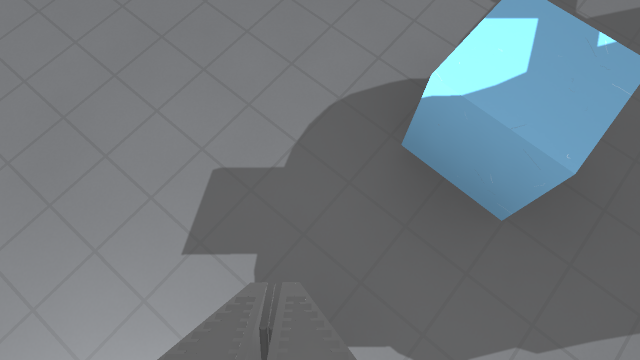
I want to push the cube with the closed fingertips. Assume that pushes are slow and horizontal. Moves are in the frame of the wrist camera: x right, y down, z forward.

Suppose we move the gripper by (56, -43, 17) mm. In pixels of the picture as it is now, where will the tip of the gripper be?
(483, 130)

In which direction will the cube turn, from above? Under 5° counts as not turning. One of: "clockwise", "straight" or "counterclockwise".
straight
